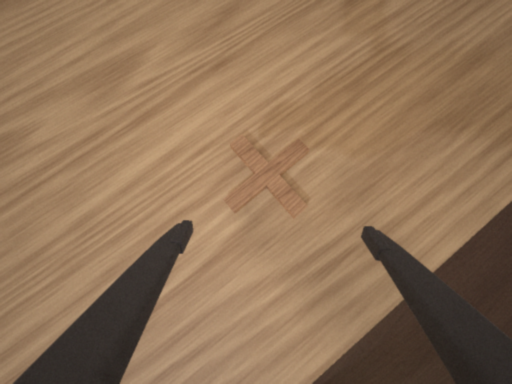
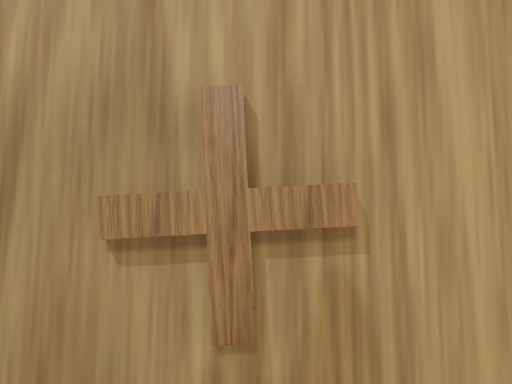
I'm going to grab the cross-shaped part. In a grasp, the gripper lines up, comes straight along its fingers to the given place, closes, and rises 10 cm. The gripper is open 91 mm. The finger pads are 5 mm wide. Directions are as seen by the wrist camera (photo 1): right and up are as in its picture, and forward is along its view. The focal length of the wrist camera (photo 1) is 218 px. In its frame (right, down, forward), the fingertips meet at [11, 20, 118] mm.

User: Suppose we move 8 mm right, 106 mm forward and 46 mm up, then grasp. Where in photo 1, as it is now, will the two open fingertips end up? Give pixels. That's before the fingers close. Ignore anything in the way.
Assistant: [230, 165] and [318, 168]

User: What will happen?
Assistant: It slips out of the fingers as they lift.

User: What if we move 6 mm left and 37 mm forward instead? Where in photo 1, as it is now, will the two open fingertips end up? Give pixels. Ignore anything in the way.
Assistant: [200, 217] and [327, 221]

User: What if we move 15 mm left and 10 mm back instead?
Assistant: [156, 229] and [340, 235]

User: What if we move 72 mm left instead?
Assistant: [60, 225] and [227, 231]

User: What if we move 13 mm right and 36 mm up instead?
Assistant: [217, 159] and [386, 164]

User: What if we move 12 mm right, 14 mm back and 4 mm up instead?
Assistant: [210, 222] and [401, 228]

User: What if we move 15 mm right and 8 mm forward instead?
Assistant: [222, 223] and [380, 229]

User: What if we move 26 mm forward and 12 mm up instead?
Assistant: [204, 201] and [342, 206]
